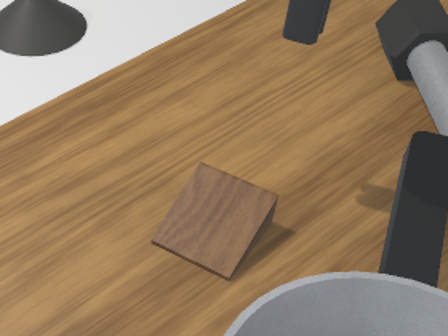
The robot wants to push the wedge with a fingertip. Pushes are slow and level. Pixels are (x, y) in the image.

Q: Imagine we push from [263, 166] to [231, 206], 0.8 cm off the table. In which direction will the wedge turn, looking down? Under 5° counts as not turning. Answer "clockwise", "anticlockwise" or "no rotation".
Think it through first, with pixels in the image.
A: In the image, it goes mostly down.
The center of mass is at [219, 216].
The push's line passes through the center of mass.
Pushing down, through the center of mass, slides it with almost no turn.
Answer: no rotation
